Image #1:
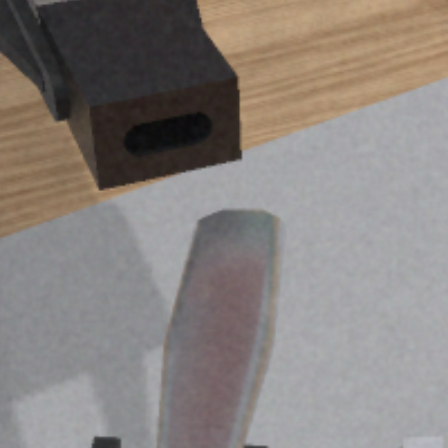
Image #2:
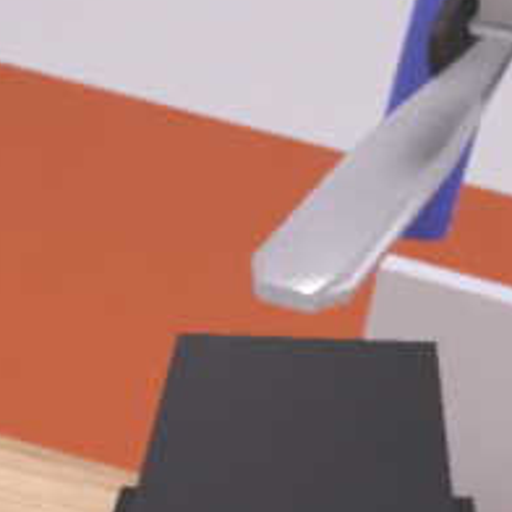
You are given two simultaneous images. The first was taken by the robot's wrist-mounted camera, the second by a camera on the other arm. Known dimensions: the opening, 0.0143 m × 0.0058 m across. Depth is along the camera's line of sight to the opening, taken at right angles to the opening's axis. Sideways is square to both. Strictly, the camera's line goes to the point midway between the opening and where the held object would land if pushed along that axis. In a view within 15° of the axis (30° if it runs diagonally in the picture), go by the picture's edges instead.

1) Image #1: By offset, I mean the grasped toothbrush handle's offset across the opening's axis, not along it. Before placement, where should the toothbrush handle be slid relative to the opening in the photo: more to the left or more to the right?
It should be slid more to the left.
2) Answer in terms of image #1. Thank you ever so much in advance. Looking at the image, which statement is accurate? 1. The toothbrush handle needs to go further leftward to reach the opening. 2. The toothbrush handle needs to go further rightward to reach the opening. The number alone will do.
1
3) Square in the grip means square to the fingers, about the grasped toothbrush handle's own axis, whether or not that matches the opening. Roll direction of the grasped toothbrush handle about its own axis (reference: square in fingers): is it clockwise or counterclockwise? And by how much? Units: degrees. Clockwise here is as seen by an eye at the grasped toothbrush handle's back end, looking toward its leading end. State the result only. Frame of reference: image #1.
counterclockwise, 7 degrees
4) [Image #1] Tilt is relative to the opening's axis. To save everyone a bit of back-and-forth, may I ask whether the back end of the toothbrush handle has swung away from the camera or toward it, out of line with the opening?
Toward
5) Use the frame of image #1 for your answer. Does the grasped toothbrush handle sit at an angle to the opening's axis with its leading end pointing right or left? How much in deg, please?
right, 17 degrees
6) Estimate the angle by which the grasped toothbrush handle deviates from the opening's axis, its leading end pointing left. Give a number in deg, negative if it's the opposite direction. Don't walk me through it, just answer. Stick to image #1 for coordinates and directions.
-17
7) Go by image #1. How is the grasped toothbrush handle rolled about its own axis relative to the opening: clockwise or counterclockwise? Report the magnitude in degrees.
0 degrees
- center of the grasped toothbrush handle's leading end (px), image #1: (242, 217)
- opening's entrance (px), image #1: (168, 134)
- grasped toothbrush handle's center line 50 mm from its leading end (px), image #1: (204, 422)
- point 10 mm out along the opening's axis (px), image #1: (188, 167)
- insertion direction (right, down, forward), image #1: [-0.35, -0.59, 0.73]
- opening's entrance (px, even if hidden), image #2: (305, 410)
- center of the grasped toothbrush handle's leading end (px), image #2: (285, 297)
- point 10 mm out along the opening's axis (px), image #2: (309, 361)
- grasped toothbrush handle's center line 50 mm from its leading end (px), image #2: (450, 103)
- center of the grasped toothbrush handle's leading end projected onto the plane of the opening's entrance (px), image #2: (271, 408)
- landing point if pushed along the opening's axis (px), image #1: (187, 129)
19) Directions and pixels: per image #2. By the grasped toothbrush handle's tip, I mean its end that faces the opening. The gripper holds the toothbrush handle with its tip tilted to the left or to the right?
The tip is tilted to the left.
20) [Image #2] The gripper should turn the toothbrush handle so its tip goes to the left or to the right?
So the tip goes to the right.
